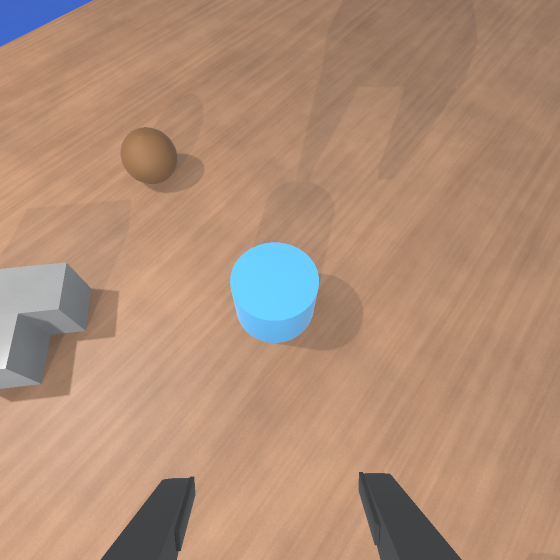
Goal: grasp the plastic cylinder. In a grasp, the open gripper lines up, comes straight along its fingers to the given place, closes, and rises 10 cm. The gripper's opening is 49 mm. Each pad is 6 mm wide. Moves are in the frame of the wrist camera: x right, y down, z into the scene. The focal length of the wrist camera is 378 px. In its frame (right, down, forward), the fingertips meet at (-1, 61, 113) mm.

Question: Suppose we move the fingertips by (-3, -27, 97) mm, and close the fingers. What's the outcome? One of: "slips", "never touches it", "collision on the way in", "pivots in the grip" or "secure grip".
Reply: never touches it

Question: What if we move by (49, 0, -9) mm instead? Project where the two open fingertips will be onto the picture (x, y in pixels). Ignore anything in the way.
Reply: (365, 502) and (541, 497)
